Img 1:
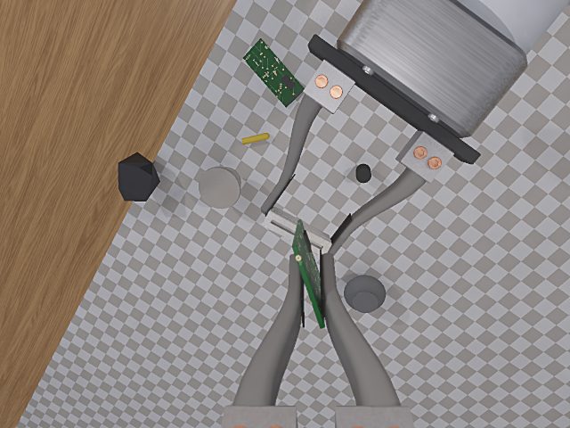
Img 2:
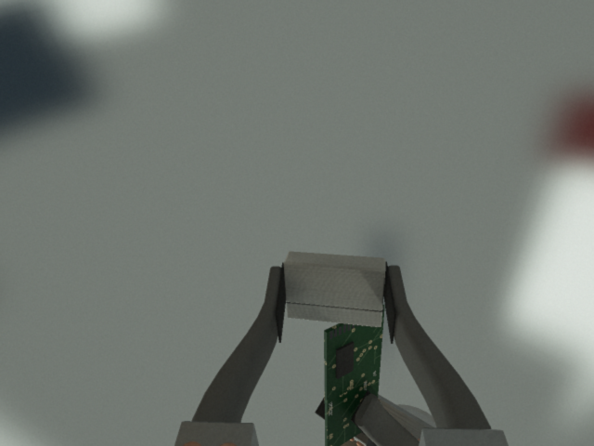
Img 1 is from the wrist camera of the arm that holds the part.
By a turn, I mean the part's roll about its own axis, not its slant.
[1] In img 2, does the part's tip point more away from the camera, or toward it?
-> Toward
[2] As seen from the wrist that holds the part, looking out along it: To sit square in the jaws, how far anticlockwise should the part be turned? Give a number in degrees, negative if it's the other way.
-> -17
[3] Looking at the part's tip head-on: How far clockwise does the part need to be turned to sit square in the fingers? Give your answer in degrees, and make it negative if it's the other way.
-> -17
